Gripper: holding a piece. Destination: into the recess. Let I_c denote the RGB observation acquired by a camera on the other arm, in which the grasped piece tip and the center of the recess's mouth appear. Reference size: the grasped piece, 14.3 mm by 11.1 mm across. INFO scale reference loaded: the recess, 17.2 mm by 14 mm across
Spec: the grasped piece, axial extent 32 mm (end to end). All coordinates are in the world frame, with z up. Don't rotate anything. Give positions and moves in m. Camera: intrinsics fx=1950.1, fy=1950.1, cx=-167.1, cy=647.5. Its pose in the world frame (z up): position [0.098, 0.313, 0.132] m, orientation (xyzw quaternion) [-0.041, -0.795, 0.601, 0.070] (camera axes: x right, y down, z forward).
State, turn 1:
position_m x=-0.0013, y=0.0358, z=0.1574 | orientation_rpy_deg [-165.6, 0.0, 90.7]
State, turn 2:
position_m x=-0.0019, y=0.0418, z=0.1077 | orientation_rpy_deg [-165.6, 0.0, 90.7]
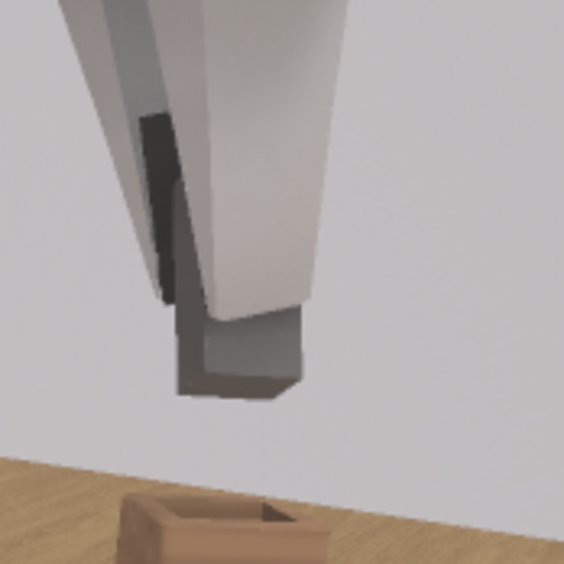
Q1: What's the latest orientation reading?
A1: [-165.6, 0.0, 90.7]

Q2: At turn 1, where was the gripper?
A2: x=-0.0013, y=0.0358, z=0.1574

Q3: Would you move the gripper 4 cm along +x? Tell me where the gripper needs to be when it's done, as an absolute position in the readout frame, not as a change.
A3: x=0.0381, y=0.0418, z=0.1077
